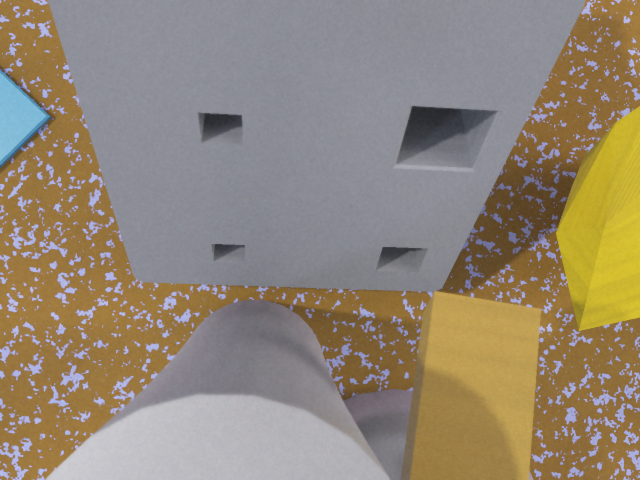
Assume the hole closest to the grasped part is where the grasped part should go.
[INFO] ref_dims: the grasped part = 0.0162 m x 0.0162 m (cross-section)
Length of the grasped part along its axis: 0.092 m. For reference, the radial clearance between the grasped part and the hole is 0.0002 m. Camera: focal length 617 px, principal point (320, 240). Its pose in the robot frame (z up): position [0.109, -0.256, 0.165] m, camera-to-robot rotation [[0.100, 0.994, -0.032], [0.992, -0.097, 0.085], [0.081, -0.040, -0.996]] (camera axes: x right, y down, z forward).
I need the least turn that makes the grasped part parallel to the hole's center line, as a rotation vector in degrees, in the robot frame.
[-8, -15, 9]
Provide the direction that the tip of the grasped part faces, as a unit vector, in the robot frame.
[-0.92, 0.30, -0.27]
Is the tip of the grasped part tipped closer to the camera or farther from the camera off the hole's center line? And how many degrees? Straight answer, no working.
12° closer
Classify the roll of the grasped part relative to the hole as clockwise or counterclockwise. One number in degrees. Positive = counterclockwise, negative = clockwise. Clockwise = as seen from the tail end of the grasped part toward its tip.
6
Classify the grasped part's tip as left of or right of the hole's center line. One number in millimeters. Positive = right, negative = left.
0.6
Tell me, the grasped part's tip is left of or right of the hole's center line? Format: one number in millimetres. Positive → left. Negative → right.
-0.6
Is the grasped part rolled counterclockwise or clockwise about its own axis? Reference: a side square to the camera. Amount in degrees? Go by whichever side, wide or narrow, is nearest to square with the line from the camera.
9° clockwise
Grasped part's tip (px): (477, 311)
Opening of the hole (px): (444, 141)
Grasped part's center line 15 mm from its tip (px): (467, 403)
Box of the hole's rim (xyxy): [395, 108, 497, 170]
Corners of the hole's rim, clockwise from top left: (412, 108), (497, 113), (472, 170), (395, 166)
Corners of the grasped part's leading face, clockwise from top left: (434, 291), (541, 308), (514, 329), (423, 313)
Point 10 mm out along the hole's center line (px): (450, 179)
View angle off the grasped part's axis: 76°
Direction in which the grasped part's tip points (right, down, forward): [0.18, -0.93, 0.32]
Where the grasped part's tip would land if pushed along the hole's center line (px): (447, 142)
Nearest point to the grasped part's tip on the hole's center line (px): (473, 310)
